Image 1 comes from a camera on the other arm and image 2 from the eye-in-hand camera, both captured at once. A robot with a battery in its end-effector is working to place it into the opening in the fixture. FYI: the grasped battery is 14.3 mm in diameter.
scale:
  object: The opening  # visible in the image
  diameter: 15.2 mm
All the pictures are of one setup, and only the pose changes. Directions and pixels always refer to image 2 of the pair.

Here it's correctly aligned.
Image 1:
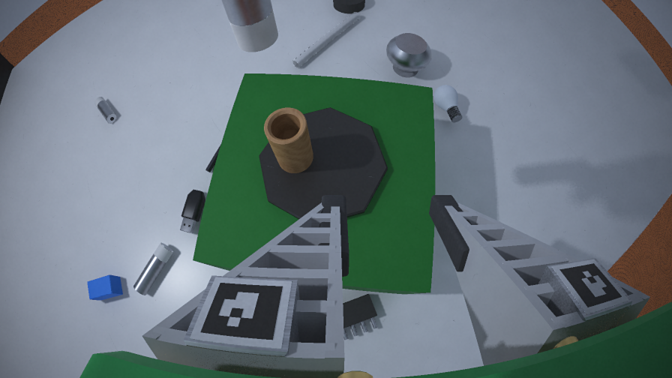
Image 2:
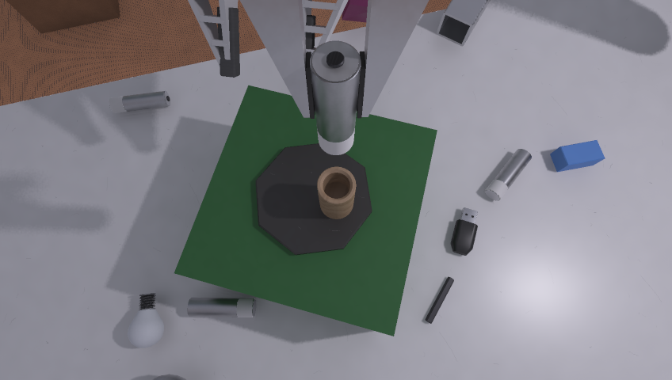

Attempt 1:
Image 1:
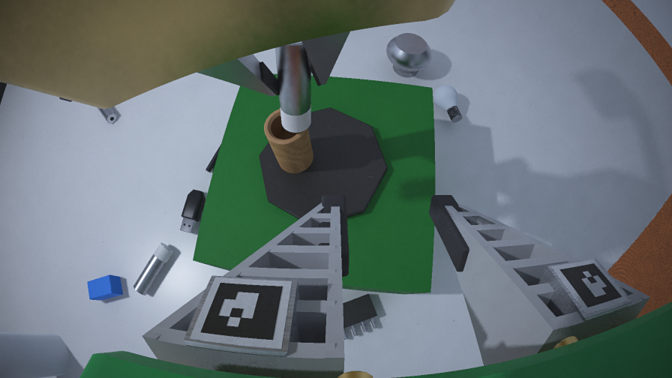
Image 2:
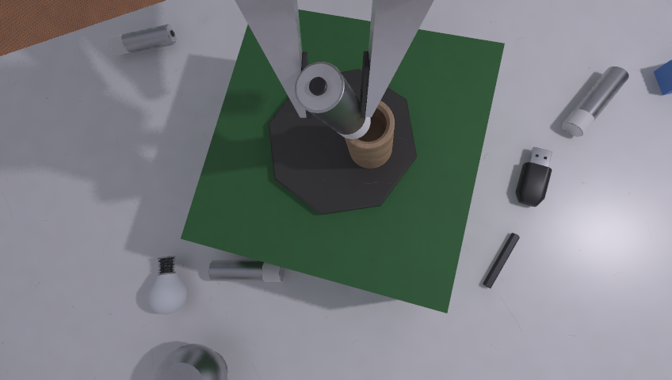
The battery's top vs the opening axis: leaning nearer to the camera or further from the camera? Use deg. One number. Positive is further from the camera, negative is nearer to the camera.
-7

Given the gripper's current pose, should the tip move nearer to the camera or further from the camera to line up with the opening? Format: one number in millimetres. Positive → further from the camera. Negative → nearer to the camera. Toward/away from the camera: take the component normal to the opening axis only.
-1.0
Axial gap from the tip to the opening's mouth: 1.3 mm

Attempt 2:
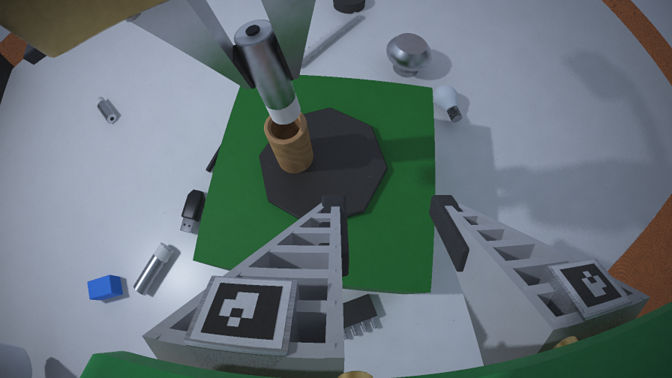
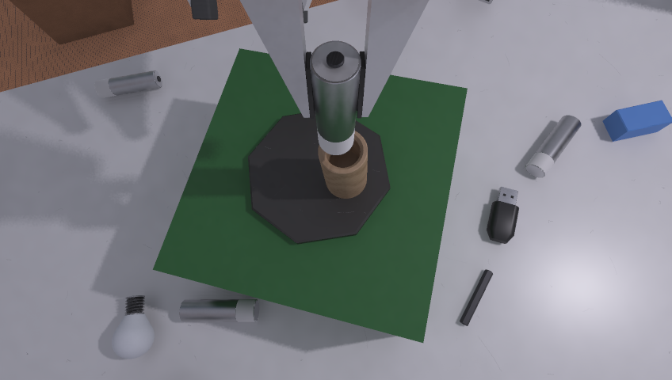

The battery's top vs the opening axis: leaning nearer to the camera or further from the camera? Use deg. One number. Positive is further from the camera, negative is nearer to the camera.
-1

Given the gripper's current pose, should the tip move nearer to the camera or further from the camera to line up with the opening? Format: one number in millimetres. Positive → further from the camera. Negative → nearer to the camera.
-0.3
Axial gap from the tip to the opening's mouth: 10.8 mm

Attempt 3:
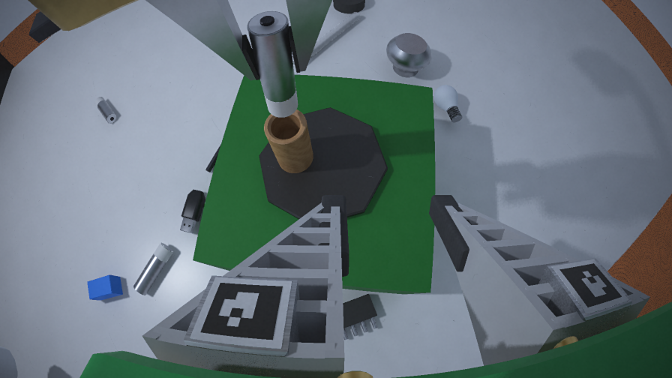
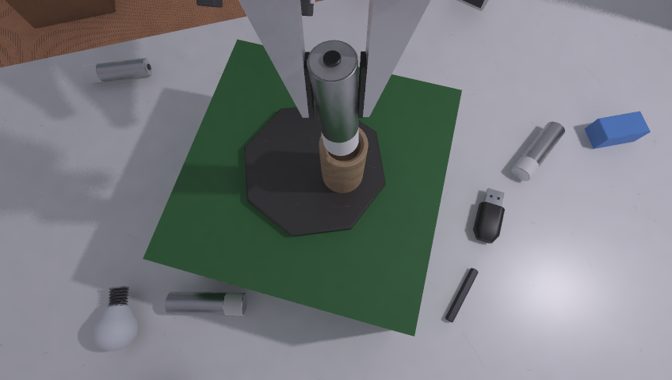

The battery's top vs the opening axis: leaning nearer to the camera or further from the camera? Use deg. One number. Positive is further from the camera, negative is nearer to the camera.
0

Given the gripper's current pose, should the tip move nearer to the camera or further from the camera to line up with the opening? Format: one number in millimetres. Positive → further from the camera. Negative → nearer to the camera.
3.7
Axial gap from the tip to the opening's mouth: 11.3 mm

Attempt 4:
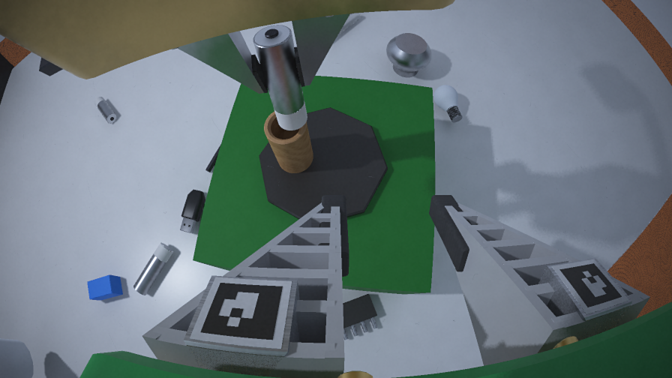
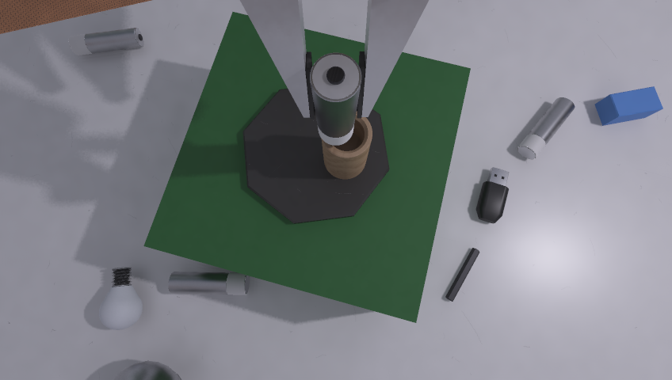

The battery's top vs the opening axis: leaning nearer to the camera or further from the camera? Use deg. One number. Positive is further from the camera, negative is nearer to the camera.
-6

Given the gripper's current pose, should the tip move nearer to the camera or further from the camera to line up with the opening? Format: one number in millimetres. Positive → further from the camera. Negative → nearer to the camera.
-0.1
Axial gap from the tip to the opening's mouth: 4.3 mm
